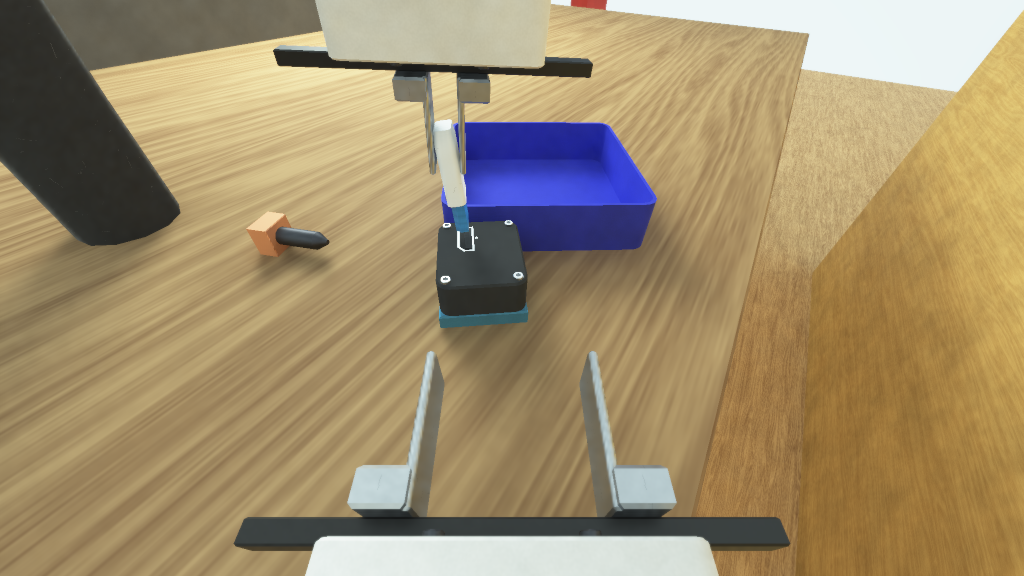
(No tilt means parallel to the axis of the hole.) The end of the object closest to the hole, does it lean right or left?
It leans right.

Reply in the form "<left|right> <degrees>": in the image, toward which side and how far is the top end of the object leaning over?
left 6

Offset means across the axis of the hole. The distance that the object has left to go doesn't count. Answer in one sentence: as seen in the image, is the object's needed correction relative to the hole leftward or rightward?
Its needed correction is rightward.

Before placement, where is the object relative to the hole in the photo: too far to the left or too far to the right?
It's too far to the left.

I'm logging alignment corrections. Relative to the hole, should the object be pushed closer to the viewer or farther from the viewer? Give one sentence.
It should be pushed farther from the viewer.

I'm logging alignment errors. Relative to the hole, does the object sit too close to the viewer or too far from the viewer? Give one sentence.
It sits too close to the viewer.

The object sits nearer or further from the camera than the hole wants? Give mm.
Nearer, 3.7 mm.

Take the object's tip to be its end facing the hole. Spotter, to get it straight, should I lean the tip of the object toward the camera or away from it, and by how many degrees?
Away from the camera, 8°

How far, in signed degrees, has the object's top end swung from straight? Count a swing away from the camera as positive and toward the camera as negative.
+8°
